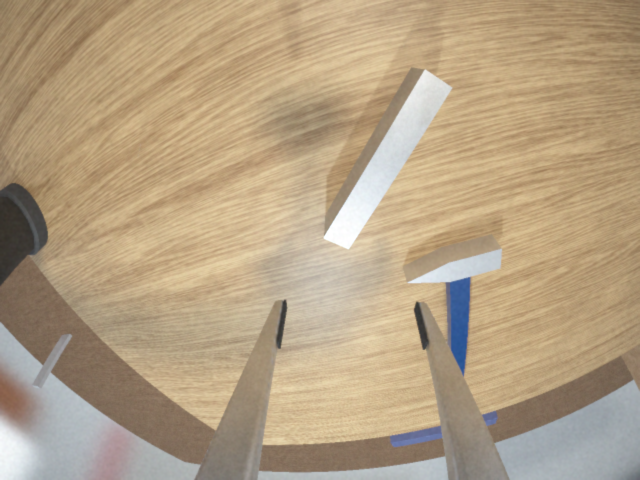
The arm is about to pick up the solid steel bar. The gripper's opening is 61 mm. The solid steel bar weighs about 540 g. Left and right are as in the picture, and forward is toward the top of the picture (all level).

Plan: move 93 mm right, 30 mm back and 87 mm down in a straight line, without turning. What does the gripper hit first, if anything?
The hammer
